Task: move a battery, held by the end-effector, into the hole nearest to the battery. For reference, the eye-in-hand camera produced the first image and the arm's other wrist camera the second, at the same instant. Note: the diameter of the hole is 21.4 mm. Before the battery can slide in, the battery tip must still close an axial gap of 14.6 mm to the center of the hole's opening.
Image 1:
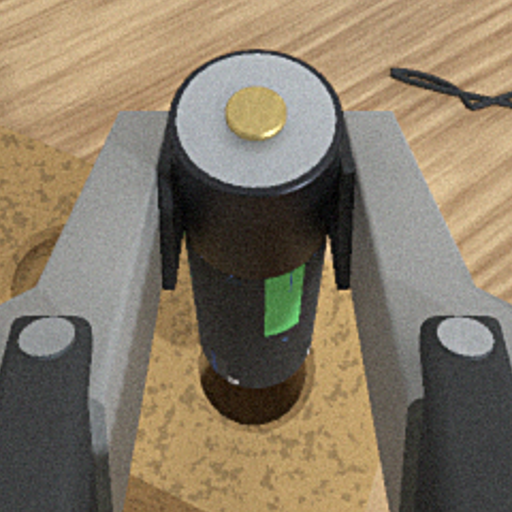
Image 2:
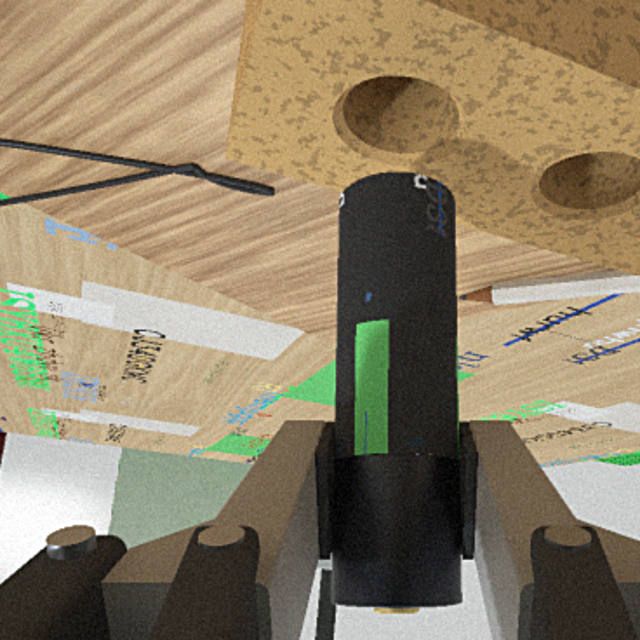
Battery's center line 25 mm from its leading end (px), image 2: (396, 335)

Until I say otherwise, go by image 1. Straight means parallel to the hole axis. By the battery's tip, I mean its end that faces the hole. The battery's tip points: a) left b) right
b

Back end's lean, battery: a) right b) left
b
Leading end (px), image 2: (397, 203)
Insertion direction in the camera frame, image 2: [0.07, -0.98, 0.19]
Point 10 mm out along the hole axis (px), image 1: (256, 347)
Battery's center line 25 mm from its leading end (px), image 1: (255, 272)

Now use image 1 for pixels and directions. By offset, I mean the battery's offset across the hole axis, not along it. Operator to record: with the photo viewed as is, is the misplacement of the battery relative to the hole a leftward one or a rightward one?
Leftward

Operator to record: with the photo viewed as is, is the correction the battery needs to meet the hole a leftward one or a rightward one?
Rightward
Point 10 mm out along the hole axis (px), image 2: (396, 174)
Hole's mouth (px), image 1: (253, 364)
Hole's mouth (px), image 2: (400, 125)
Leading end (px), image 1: (255, 328)

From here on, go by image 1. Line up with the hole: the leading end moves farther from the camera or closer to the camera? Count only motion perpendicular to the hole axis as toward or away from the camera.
Closer
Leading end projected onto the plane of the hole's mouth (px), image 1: (250, 354)
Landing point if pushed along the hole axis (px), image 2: (402, 131)

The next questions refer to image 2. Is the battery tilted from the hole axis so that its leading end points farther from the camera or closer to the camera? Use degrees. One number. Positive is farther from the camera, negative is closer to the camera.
0

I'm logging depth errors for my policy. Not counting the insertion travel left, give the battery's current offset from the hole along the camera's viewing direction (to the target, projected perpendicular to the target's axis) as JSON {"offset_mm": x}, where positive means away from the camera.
{"offset_mm": 2}

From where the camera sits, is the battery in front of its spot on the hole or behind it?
behind
